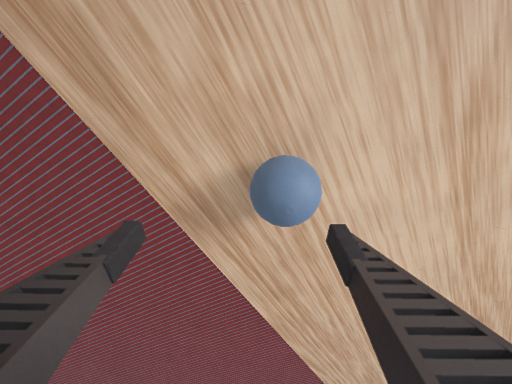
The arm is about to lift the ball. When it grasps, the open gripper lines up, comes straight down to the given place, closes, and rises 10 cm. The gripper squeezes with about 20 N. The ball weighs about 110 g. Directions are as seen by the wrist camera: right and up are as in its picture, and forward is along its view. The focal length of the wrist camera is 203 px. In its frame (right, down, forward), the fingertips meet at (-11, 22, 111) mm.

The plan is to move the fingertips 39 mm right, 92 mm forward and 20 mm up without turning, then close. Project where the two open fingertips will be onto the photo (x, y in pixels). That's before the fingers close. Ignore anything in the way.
(234, 192) and (334, 194)

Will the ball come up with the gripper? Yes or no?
Yes
